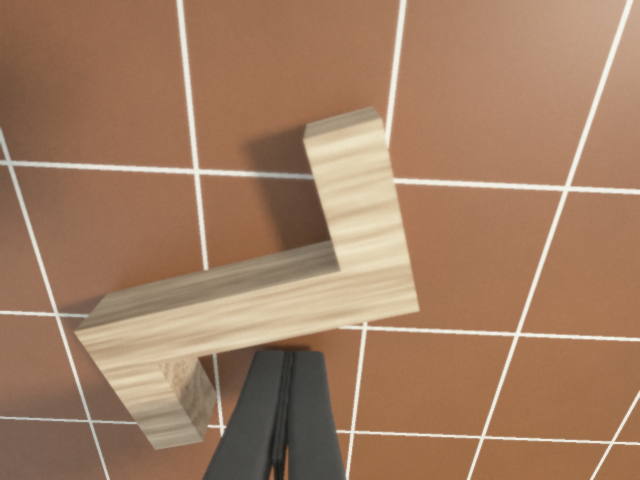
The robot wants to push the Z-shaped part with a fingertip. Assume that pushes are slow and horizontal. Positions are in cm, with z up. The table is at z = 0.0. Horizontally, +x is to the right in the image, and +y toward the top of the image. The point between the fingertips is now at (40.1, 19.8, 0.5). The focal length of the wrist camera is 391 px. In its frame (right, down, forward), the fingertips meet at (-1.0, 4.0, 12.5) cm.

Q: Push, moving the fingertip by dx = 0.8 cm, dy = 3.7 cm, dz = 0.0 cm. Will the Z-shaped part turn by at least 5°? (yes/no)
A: yes

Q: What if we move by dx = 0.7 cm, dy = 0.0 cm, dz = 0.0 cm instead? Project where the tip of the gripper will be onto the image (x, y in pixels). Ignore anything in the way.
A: (312, 365)

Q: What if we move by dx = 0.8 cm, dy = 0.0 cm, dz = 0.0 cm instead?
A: (315, 365)

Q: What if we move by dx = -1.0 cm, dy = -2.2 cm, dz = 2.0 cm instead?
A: (252, 470)

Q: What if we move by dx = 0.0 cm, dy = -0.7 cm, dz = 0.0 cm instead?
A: (290, 381)

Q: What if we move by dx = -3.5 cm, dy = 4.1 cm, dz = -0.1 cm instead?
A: (159, 249)

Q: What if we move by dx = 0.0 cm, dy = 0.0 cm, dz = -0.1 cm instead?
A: (290, 364)
